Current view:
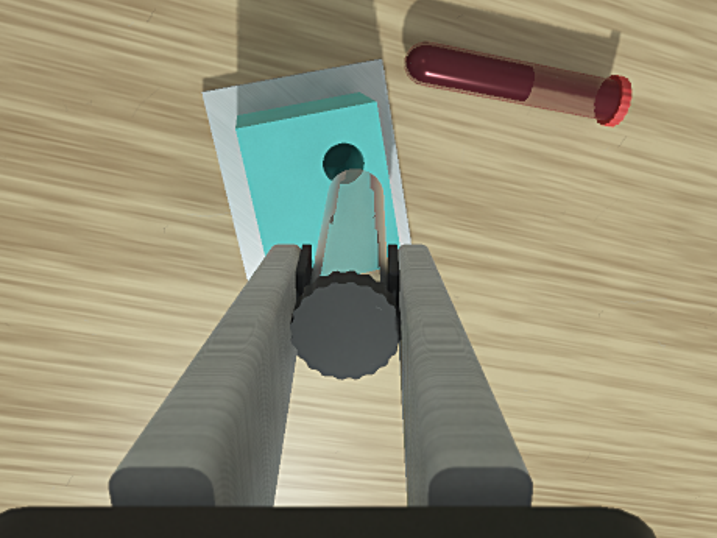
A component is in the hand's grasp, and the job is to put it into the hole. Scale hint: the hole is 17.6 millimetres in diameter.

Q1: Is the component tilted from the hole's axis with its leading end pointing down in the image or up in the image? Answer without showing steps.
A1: Up

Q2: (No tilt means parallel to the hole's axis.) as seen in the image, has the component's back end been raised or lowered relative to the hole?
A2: it's been lowered.

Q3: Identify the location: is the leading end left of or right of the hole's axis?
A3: Left

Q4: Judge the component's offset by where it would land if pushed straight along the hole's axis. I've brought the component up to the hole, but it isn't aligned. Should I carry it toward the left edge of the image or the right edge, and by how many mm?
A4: The right edge, 7 mm

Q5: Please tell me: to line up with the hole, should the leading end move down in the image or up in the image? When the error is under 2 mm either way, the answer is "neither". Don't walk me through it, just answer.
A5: Down
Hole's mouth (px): (343, 163)
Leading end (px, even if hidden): (355, 194)
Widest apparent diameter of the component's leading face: 50 px
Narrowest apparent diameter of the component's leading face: 47 px
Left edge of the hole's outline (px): (322, 164)
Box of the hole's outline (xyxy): [322, 142, 364, 184]
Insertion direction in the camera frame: [-0.17, -0.28, 0.94]
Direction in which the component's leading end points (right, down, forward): [0.00, -0.36, 0.93]

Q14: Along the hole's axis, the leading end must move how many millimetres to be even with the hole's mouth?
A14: Hard to tell from nearly end-on: probably 62 to 91 mm. A side view would help.
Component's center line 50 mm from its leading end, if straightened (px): (388, 244)
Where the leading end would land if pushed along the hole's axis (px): (327, 150)
